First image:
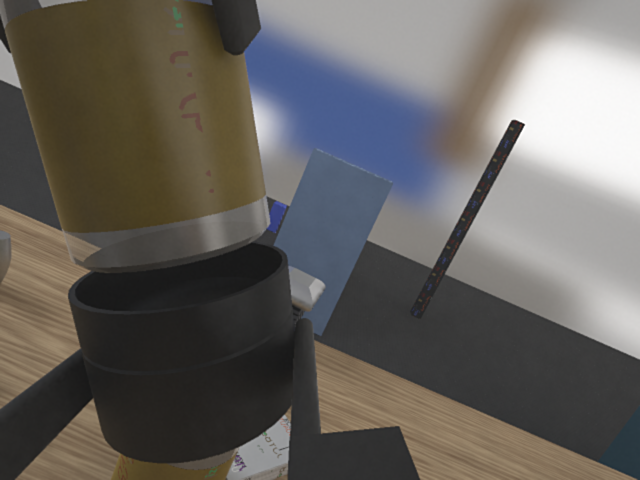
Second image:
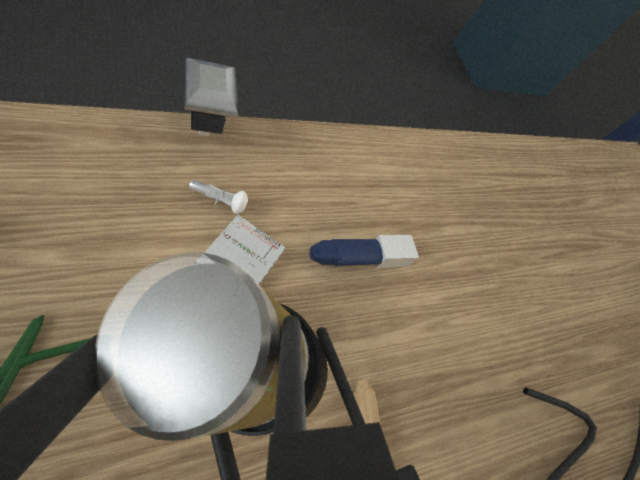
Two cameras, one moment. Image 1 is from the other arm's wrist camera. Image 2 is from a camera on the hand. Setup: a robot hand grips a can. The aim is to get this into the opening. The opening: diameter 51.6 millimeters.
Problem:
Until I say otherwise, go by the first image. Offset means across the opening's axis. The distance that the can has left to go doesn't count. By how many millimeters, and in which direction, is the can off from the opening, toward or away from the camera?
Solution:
2 mm away from the camera

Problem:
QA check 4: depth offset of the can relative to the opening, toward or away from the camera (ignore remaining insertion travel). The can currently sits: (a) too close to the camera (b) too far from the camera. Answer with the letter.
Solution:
b

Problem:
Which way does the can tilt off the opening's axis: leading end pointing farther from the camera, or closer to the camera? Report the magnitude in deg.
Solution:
closer, 1°
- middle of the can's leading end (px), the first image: [178, 242]
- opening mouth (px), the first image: [184, 268]
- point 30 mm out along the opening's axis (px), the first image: [165, 153]
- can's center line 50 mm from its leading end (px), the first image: [133, 36]
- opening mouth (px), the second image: [256, 364]
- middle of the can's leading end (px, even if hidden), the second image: [248, 360]
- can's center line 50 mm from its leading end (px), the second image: [198, 344]
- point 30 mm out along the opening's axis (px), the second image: [236, 356]
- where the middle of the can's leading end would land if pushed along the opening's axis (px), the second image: [252, 362]
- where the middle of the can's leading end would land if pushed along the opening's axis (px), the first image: [182, 267]
